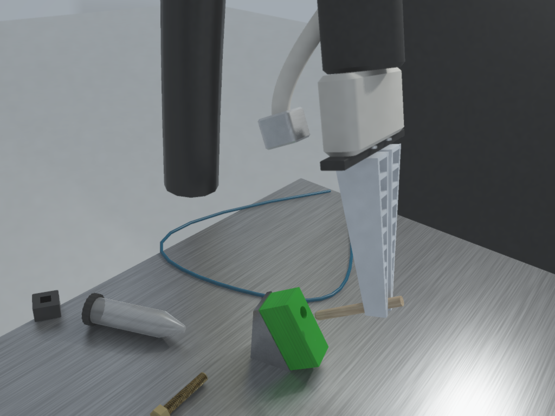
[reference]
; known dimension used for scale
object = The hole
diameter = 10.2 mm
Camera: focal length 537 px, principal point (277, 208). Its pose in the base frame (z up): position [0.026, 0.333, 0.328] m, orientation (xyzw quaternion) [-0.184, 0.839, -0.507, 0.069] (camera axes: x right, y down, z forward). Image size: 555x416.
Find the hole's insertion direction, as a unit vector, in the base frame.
[0.85, 0.00, -0.52]

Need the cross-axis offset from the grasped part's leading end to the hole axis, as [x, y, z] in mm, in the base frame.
[2.1, -1.9, 3.5]

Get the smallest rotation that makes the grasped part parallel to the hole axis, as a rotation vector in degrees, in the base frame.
[-1, 1, -1]
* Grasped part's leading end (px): (315, 316)
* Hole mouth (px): (303, 312)
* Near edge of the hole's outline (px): (300, 313)
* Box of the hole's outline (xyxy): [300, 306, 306, 318]
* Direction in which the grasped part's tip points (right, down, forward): [-0.84, 0.25, 0.48]
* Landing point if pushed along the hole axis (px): (304, 318)
